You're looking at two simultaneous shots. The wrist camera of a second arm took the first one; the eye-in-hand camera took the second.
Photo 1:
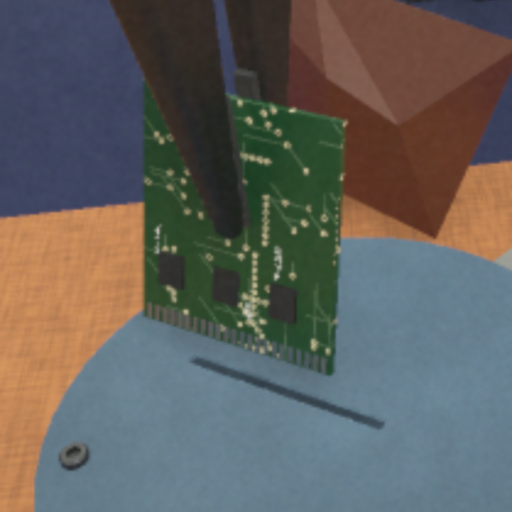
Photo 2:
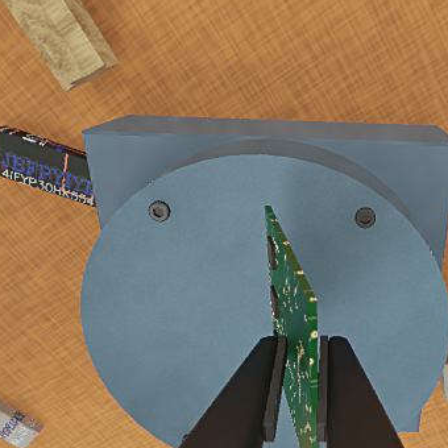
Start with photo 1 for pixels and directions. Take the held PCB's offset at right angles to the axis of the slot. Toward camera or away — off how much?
7.0 mm away from the camera.
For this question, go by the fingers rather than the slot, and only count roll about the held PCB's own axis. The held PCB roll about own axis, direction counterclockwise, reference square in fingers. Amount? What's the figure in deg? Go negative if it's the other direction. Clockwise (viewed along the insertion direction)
0
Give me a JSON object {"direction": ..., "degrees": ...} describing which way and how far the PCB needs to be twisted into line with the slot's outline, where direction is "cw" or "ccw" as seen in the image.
{"direction": "cw", "degrees": 2}
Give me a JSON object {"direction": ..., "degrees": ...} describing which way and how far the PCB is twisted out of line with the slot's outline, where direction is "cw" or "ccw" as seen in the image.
{"direction": "ccw", "degrees": 2}
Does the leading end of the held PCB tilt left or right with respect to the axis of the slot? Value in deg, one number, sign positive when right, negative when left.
-10
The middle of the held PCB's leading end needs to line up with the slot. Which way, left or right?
Right
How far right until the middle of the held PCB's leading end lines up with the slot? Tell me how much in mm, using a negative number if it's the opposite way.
8.6
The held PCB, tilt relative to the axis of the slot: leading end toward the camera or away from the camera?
Toward
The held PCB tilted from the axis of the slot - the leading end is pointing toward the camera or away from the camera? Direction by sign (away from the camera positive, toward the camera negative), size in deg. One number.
-11
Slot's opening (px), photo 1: (284, 389)
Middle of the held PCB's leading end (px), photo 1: (235, 343)
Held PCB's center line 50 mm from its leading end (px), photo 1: (240, 127)
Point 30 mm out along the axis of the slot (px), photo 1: (267, 282)
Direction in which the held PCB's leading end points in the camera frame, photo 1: [-0.06, 0.96, 0.26]
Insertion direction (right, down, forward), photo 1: [0.06, 0.88, 0.47]
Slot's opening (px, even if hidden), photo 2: (277, 304)
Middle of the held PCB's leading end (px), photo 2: (272, 285)
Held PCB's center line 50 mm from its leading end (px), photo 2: (308, 389)
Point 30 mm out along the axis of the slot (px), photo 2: (265, 357)
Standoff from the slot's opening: 9.3 mm
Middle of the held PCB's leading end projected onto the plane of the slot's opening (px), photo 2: (275, 272)
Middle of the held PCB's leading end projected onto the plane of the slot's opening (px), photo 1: (241, 375)
